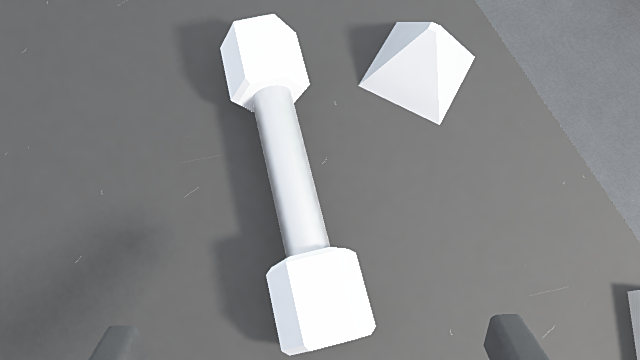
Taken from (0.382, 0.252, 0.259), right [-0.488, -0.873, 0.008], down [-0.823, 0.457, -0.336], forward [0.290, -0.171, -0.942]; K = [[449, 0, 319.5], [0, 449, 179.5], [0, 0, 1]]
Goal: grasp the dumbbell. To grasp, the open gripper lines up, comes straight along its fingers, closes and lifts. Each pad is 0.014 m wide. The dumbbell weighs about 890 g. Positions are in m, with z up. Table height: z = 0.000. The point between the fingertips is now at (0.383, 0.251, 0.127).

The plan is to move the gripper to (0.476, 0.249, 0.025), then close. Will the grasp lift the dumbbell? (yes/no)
yes
